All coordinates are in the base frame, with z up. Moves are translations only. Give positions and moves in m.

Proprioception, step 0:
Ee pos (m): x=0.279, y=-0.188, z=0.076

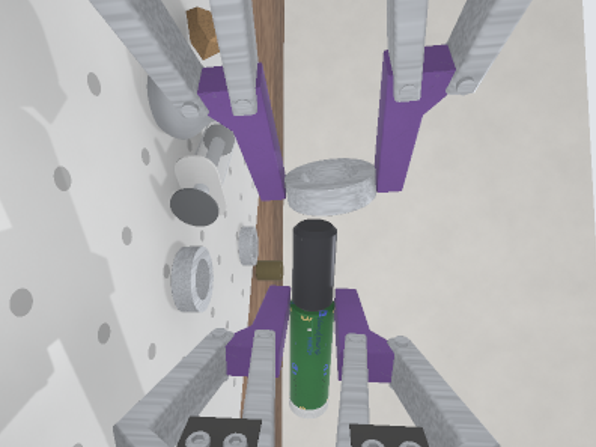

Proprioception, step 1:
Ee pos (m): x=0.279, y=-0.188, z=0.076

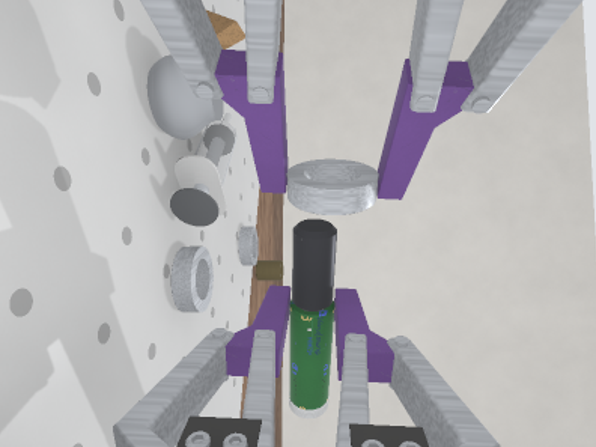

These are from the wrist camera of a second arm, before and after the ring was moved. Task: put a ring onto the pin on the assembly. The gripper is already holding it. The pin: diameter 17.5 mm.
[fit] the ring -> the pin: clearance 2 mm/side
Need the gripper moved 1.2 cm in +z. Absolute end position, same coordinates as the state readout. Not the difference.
x=0.279, y=-0.188, z=0.088
